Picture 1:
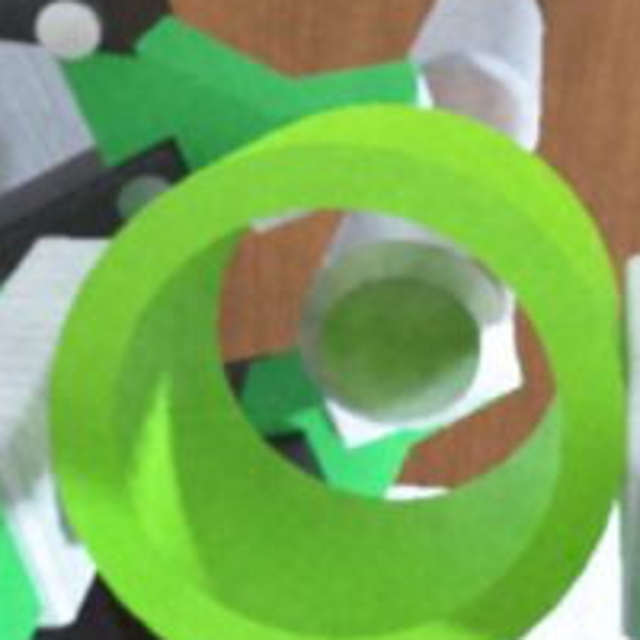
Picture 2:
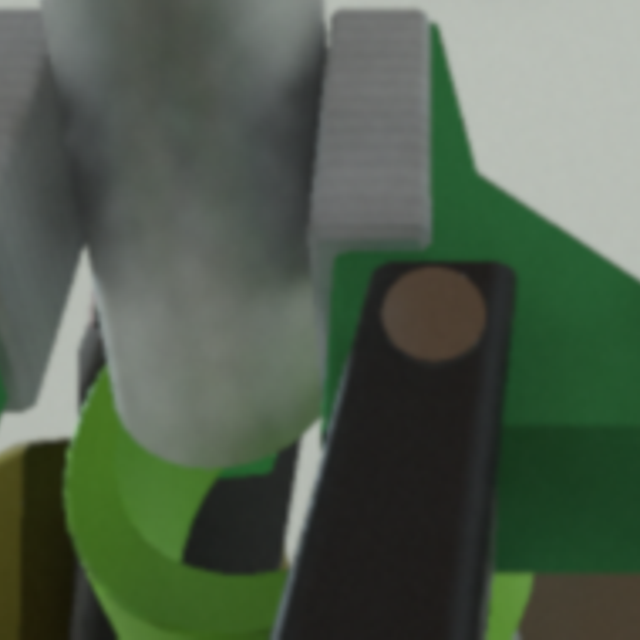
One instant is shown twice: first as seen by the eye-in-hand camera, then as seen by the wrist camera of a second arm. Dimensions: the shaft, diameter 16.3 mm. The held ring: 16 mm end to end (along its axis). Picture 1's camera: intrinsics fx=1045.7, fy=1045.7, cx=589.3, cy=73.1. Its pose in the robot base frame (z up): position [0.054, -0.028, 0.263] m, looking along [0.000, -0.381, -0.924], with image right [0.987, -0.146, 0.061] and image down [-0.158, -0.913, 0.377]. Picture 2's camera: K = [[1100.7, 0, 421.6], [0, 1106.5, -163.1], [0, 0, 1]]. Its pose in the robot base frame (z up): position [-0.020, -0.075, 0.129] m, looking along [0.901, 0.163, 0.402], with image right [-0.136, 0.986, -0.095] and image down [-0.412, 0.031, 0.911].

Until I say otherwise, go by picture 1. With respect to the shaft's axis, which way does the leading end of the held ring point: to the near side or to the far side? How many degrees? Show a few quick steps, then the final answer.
If it were straight, the held ring would be seen about 30° from end-on
It's seen about 22° from end-on
Its back end leans 30 - 22 = 8° to the near side, so its leading end points to the far side
Answer: 8° to the far side
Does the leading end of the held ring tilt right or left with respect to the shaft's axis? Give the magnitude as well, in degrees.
5° right
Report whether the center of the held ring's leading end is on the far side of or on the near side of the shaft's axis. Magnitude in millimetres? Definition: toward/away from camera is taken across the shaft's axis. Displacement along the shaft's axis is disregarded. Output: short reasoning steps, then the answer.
Picture 1: leading end at (392, 329), shaft at (401, 350)
Picture 2: leading end at (285, 397), shaft at (234, 380)
Let g be the gap along the axis, d the offset away from picture 1's camera, and s the offset to the right in picture 1
s ≈ -1.0 mm
In picture 1 it looks -1.3 mm out along the axis: 0.52 g + 0.85 d + 0.01 s = -1.3
In picture 2 it looks 3.4 mm across the axis (right is positive): -0.95 d - 0.31 s = 3.4
Solving: g = 2.8 mm, d = -3.3 mm
Answer: 3.3 mm to the near side
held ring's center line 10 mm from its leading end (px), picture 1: (361, 385)
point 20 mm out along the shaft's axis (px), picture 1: (352, 536)
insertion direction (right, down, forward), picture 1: [-0.04, -0.27, 0.96]
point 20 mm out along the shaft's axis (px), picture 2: (257, 561)
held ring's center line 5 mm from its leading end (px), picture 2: (301, 442)
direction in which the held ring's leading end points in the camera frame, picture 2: [-0.19, -0.89, -0.41]
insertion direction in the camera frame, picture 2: [-0.02, -0.91, -0.41]
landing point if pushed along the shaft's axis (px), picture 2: (282, 368)
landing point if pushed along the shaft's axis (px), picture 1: (398, 309)
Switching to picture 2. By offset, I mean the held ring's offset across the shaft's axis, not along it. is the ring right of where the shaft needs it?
yes
